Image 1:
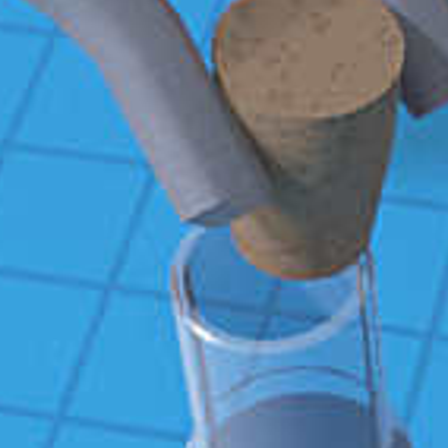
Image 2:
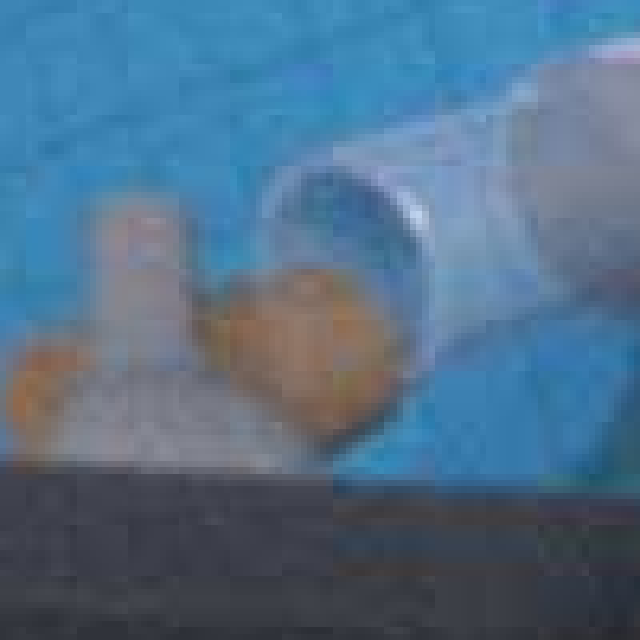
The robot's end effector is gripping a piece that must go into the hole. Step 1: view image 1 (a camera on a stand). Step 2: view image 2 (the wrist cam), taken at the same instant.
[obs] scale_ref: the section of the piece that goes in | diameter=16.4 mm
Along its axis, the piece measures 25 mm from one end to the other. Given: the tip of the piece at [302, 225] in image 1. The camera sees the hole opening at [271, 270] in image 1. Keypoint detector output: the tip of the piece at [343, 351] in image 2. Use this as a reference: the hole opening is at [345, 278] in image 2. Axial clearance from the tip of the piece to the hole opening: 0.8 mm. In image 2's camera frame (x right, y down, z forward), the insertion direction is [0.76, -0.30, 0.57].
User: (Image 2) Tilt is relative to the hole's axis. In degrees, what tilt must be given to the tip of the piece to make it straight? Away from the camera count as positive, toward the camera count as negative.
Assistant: +6°
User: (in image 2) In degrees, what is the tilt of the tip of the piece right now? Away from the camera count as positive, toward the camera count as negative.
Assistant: -6°
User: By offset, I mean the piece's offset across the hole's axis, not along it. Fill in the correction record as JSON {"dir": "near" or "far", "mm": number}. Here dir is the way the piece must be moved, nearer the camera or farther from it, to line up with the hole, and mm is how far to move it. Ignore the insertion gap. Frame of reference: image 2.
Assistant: {"dir": "near", "mm": 2.2}
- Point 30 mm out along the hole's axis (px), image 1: [241, 52]
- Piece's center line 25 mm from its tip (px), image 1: [308, 49]
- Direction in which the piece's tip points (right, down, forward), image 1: [-0.05, 0.68, 0.73]
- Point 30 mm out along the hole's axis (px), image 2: [32, 391]
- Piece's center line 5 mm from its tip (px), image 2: [293, 370]
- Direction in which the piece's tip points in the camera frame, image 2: [0.82, -0.31, 0.48]
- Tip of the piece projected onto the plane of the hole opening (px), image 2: [351, 348]
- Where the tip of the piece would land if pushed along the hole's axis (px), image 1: [302, 231]
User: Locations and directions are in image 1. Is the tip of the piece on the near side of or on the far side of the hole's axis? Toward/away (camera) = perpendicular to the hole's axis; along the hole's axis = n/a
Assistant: Far side
